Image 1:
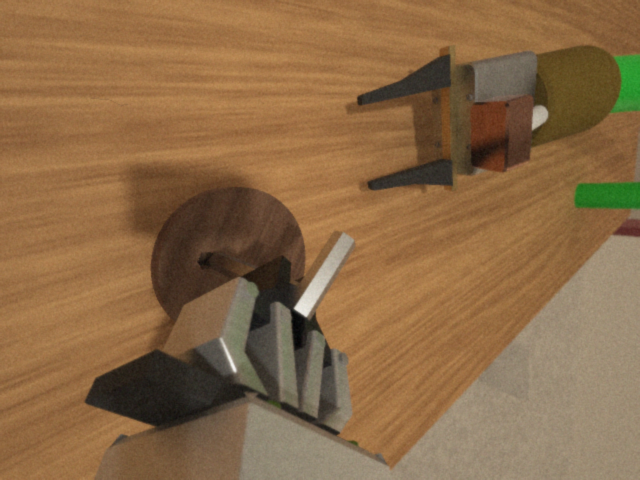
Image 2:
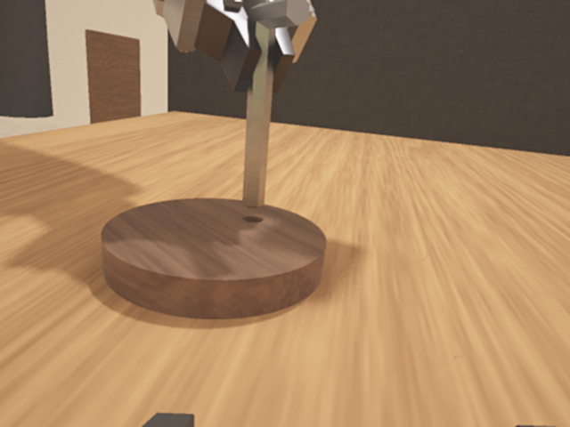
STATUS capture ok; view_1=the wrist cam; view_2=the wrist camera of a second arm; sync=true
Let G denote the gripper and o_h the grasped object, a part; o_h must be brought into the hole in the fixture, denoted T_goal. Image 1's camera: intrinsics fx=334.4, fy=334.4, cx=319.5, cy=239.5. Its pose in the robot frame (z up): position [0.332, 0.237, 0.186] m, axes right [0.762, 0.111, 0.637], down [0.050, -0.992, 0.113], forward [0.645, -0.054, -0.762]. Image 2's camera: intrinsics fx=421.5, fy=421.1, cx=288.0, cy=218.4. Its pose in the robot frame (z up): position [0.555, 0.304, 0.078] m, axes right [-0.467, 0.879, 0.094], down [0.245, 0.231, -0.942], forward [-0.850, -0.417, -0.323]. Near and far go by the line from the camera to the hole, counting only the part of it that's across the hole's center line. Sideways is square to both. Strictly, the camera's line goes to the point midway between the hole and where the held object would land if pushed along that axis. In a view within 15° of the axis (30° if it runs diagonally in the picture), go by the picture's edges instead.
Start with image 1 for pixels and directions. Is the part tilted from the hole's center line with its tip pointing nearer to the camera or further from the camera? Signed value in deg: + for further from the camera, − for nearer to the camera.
0.0

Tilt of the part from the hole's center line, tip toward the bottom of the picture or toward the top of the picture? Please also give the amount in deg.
Up, 1.0 deg

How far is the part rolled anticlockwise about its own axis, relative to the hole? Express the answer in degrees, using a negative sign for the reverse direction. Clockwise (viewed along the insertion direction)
-13.6

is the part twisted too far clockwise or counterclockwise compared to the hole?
clockwise

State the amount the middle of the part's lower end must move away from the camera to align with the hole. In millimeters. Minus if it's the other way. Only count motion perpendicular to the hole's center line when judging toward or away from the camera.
-1.9

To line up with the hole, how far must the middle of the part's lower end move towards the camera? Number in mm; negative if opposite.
1.9
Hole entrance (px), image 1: (207, 260)
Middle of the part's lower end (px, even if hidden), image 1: (217, 260)
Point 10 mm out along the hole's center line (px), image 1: (214, 263)
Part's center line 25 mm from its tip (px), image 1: (238, 270)
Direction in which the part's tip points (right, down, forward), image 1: [-0.63, -0.13, 0.77]
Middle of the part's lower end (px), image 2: (253, 205)
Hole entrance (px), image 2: (252, 218)
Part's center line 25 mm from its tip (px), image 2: (256, 148)
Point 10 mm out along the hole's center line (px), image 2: (254, 197)
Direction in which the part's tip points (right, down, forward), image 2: [-0.08, 0.95, 0.31]
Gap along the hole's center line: 7.2 mm
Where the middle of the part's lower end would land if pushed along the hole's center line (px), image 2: (252, 220)
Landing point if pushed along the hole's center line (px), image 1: (211, 258)
